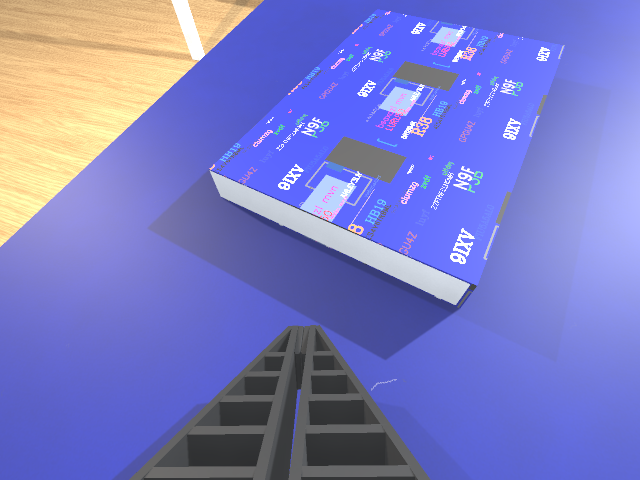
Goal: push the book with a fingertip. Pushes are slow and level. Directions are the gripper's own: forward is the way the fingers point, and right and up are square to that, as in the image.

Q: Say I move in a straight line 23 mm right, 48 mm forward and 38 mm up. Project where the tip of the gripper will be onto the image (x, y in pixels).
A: (359, 201)

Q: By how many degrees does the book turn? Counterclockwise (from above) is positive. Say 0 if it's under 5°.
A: 0
